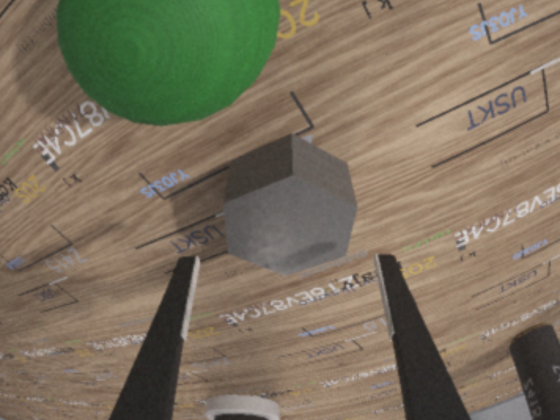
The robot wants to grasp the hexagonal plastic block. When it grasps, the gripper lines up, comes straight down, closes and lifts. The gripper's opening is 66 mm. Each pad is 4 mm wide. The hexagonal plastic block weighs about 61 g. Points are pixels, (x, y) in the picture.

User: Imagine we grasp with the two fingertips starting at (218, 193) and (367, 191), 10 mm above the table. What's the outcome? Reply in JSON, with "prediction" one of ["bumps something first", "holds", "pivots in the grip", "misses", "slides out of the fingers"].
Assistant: {"prediction": "holds"}
